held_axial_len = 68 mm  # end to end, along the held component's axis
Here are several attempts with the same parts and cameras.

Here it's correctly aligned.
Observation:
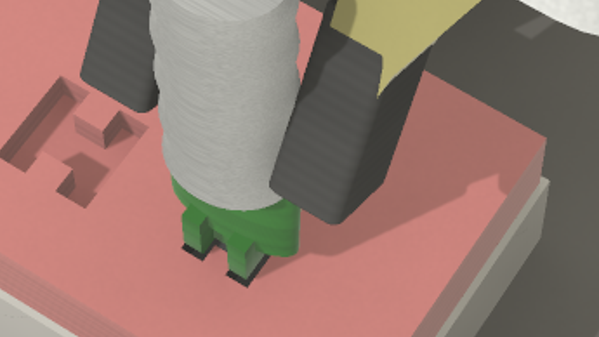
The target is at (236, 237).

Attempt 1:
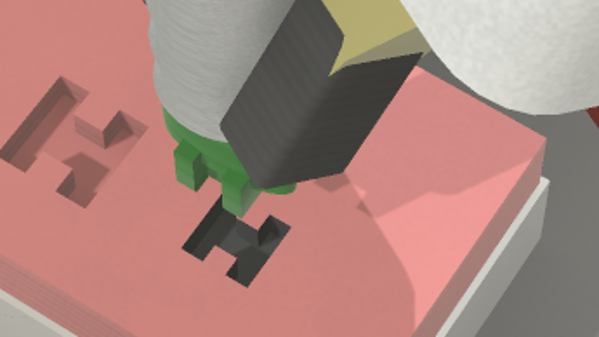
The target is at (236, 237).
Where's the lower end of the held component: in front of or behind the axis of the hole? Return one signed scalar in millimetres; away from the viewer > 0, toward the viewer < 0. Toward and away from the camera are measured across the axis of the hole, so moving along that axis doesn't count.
0.0
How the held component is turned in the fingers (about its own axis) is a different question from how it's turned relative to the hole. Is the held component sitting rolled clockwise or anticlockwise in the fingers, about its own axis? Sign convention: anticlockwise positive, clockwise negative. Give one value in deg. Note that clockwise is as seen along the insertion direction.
28
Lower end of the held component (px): (231, 172)
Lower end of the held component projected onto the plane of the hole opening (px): (235, 237)
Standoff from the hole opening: 18.8 mm

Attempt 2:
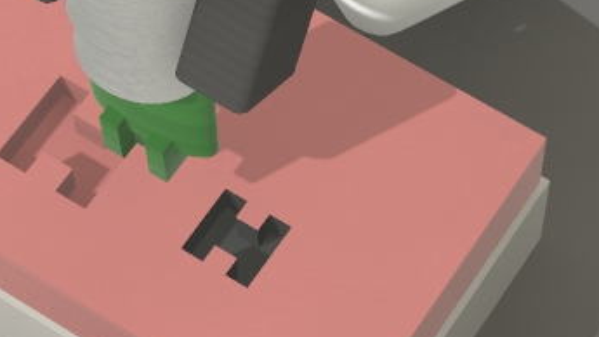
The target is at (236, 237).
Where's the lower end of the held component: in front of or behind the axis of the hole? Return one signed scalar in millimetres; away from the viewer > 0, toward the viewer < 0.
9.8
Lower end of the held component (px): (158, 138)
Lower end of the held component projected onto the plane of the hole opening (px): (162, 179)
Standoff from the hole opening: 11.5 mm
